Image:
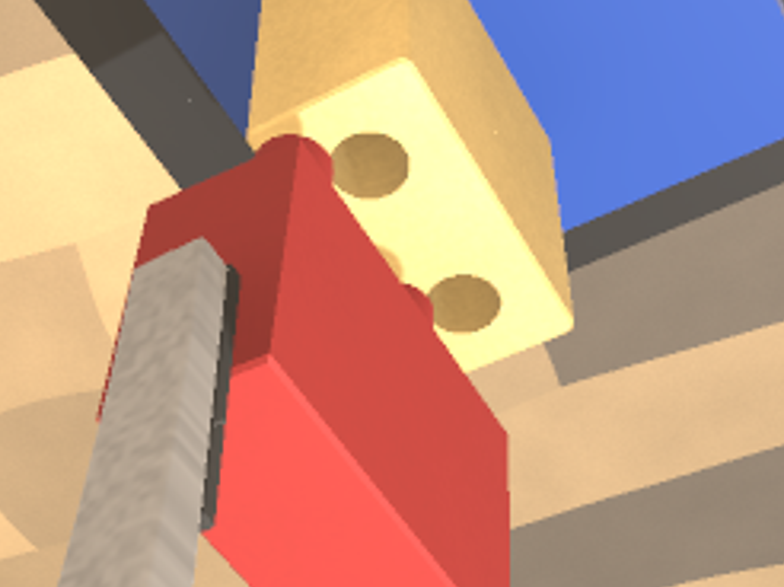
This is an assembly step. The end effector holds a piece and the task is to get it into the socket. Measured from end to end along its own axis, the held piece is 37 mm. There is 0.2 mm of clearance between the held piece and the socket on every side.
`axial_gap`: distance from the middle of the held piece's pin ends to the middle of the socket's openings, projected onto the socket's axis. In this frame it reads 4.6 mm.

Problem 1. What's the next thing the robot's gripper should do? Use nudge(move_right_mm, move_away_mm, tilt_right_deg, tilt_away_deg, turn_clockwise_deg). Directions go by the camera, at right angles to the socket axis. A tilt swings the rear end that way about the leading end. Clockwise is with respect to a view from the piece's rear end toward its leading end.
nudge(6.6, 3.5, 3, -2, 0)
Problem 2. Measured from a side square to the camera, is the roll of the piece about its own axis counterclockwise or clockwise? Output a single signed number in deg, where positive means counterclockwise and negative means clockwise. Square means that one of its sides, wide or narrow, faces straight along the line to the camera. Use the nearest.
34
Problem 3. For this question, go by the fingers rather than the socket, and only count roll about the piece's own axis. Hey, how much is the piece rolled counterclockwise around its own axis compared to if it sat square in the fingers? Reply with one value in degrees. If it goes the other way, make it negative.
0
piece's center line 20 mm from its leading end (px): (331, 389)
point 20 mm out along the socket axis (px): (421, 379)
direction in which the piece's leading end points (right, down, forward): [0.07, -0.69, 0.72]
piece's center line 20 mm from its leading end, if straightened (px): (342, 384)
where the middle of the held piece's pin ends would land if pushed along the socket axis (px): (347, 208)
